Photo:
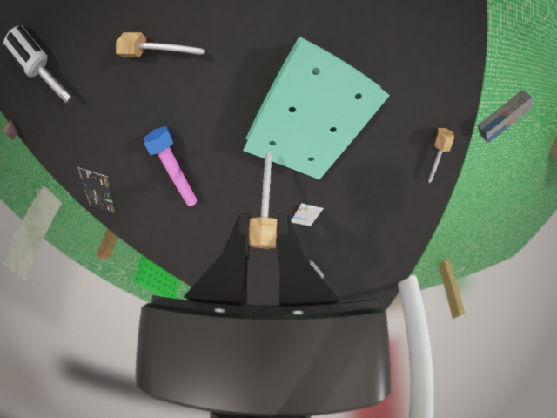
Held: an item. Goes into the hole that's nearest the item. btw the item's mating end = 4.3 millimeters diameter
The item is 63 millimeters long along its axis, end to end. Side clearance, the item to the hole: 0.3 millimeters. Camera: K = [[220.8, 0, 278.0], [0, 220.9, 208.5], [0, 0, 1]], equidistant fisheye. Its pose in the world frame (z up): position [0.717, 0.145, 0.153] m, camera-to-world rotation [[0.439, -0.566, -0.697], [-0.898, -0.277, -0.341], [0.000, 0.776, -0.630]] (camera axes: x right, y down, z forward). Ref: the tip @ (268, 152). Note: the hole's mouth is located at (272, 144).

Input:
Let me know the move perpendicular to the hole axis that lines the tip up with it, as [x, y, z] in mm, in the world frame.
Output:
[-0.9, -3.0, 0.0]
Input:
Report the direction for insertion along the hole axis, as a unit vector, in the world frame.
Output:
[0.00, 0.00, -1.00]
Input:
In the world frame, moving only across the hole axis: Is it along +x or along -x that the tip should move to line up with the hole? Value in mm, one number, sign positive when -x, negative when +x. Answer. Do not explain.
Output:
+0.9
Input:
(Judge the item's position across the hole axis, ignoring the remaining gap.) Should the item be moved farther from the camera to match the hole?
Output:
Yes
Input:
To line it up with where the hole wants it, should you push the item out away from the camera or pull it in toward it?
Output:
Push out
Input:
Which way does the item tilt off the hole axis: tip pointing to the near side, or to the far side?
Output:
near side
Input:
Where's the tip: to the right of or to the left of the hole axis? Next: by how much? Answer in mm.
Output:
left, 2.4 mm
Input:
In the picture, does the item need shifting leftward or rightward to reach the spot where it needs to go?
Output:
It needs shifting rightward.
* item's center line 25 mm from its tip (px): (266, 186)
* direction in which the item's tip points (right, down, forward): [0.04, -0.96, 0.29]
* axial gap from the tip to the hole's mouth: 14.1 mm
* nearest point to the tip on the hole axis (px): (271, 155)
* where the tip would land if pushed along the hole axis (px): (269, 141)
